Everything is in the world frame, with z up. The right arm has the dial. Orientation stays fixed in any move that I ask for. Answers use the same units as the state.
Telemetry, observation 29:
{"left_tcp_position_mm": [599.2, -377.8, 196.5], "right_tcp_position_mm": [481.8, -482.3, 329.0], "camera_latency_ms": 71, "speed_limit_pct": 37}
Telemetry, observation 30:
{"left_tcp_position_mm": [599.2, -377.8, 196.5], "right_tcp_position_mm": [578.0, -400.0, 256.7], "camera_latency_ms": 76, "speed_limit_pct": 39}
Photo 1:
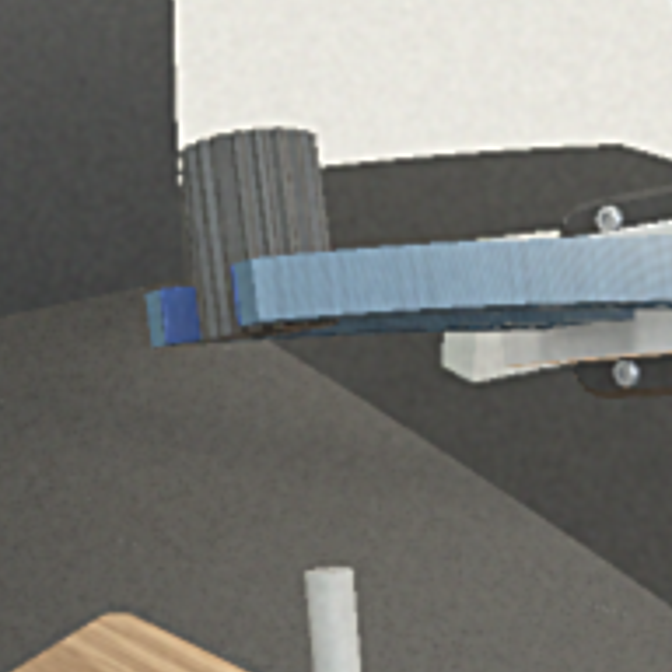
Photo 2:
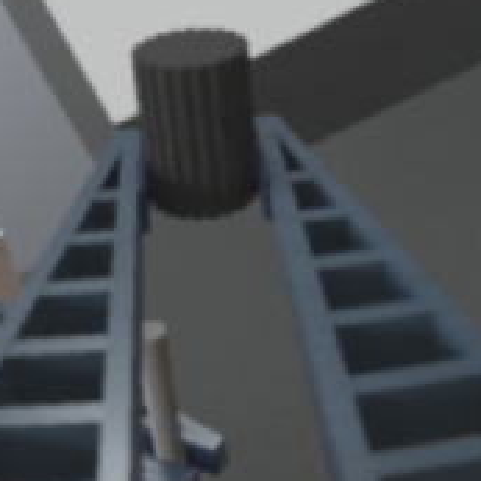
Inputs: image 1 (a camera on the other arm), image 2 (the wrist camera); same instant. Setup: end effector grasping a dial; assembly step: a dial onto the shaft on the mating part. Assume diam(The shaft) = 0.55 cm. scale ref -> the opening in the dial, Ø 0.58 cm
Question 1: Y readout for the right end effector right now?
-400.0 mm

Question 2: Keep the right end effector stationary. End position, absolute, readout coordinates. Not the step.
[578.0, -400.0, 256.7]

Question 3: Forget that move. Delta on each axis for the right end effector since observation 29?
[96.2, 82.3, -72.3]
